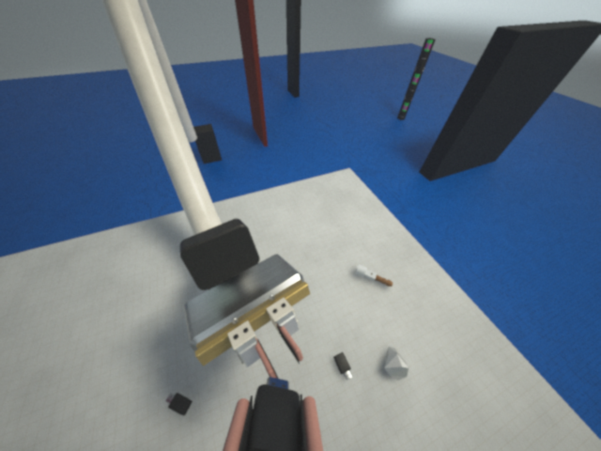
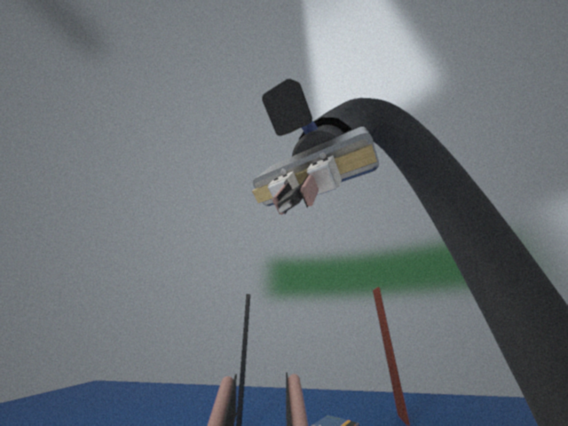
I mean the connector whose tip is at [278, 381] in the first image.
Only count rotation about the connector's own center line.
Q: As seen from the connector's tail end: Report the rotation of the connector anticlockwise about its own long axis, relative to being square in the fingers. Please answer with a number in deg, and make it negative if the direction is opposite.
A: -14.2
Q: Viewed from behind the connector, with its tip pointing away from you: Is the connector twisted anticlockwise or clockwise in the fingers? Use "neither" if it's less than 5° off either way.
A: clockwise
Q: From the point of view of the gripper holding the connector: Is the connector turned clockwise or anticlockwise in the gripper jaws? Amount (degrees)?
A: clockwise, 14.2°
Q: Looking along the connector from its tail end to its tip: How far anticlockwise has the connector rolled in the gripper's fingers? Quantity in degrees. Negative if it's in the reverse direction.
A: -14.2
